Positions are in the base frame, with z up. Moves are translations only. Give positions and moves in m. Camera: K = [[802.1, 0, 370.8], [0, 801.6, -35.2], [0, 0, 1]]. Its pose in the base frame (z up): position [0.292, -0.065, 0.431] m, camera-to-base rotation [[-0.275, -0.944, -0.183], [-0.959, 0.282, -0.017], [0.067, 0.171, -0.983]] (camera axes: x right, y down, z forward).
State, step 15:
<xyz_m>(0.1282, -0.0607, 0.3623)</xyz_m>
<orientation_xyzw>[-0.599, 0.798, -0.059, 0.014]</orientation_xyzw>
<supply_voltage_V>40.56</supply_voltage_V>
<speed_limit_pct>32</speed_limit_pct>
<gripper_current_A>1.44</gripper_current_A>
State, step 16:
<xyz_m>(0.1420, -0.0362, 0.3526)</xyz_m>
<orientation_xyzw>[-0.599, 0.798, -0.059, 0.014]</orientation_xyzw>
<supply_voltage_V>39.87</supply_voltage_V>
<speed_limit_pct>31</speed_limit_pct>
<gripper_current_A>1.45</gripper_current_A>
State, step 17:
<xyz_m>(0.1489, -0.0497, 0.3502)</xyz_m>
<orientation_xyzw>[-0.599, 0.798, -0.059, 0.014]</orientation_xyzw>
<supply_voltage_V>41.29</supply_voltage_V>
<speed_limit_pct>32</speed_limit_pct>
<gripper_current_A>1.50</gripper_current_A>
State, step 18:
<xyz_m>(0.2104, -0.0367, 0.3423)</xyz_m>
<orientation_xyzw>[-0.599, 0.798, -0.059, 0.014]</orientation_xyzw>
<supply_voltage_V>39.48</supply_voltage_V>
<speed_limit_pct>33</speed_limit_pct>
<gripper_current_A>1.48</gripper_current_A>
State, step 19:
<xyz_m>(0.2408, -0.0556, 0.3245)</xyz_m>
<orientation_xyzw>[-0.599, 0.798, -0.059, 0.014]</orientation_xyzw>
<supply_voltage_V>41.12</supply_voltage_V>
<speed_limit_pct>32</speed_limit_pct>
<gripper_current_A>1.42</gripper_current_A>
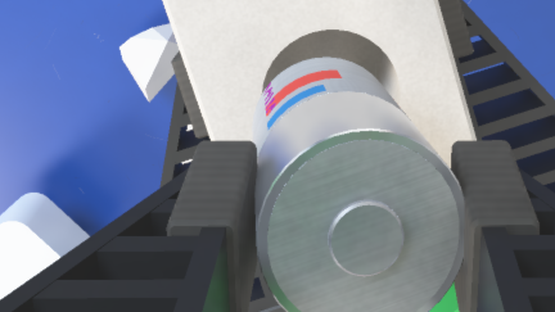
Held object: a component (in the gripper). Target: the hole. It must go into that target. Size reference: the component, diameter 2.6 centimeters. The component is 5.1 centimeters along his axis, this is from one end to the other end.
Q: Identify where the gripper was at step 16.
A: (0.1420, -0.0362, 0.3526)
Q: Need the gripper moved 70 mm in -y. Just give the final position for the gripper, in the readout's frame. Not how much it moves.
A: (0.2408, -0.1256, 0.3245)
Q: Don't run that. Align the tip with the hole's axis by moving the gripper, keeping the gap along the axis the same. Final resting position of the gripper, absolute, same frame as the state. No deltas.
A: (0.2403, -0.0578, 0.3244)
